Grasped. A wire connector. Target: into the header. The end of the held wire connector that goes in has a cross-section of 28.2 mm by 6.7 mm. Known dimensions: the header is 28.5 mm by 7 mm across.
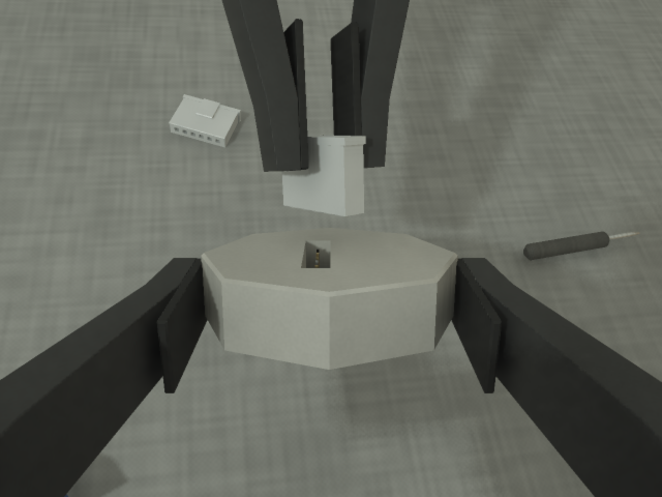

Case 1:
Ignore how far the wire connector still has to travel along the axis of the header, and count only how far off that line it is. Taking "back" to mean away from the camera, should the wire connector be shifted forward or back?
forward
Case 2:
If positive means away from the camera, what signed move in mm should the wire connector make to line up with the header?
-16 mm
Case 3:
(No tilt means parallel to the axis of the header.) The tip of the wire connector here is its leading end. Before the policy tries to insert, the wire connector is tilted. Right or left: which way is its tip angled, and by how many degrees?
Right, 1.8 degrees
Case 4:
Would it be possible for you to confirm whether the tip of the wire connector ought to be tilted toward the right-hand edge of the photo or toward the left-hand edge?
It ought to be tilted toward the left-hand edge.
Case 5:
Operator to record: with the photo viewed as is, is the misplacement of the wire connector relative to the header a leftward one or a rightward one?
Rightward
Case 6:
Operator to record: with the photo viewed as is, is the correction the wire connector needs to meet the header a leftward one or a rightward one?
Leftward
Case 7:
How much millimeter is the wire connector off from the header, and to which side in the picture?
1 mm to the right
